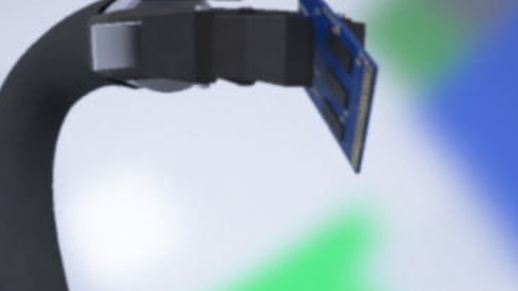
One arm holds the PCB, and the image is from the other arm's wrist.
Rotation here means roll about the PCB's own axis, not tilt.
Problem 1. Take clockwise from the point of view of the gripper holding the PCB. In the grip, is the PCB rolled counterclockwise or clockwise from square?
Clockwise
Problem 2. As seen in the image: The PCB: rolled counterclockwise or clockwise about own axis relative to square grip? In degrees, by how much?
19° counterclockwise
